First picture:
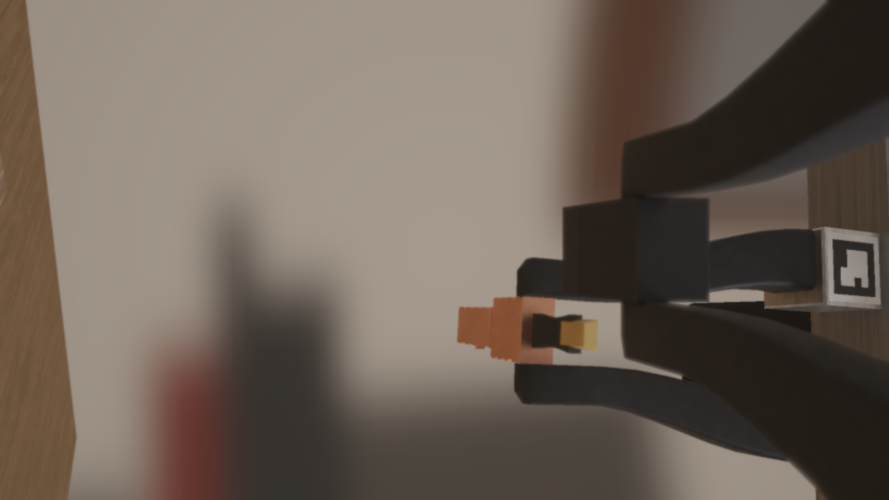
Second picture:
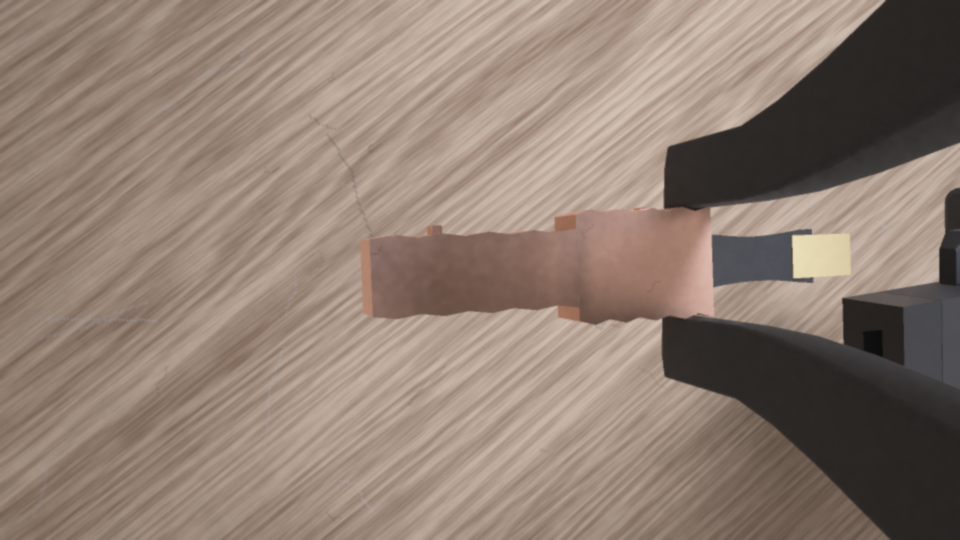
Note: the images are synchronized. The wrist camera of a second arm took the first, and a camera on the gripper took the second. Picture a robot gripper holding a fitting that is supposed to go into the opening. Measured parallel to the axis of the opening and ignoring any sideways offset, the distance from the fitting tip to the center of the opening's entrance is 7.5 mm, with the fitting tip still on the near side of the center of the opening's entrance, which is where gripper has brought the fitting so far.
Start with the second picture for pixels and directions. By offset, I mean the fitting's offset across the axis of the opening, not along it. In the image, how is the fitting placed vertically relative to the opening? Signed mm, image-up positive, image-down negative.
+13.0 mm

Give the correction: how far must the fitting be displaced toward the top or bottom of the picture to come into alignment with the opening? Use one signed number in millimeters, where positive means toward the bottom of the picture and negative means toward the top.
+13.0 mm

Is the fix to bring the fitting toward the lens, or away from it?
Away from the lens, 6.4 mm.

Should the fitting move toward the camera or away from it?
away

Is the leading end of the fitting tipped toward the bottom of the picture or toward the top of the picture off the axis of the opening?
Down

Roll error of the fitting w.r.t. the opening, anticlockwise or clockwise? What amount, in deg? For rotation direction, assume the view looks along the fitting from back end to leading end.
Anticlockwise, 4 degrees

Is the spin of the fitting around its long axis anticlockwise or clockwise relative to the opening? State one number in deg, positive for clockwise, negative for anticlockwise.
-4

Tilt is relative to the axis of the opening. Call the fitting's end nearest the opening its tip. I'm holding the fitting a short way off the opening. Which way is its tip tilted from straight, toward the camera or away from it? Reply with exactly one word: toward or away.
toward

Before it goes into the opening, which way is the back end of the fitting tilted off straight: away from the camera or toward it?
The back end is tilted 3° away from the camera.
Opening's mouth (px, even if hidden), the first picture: (593, 250)
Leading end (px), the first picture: (590, 335)
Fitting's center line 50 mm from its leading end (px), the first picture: (486, 326)
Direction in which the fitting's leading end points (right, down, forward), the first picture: [0.29, -0.07, -0.95]
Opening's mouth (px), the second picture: (872, 349)
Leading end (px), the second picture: (843, 254)
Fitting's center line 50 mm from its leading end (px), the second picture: (468, 272)
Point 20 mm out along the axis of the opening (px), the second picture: (753, 373)
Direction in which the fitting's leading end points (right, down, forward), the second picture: [0.96, -0.05, 0.29]
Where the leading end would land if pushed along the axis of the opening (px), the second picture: (887, 247)
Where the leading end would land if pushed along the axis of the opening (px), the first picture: (610, 340)

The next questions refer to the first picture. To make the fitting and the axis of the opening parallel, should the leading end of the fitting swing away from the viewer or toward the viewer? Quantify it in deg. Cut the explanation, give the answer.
Toward, 3 degrees

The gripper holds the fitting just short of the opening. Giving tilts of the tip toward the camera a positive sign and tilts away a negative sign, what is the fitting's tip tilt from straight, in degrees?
-3°

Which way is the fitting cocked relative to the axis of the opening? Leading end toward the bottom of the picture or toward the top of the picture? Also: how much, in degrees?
Up, 4 degrees

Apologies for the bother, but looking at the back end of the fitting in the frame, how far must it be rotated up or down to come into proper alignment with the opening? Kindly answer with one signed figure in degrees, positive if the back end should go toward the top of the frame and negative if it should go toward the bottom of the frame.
+4°
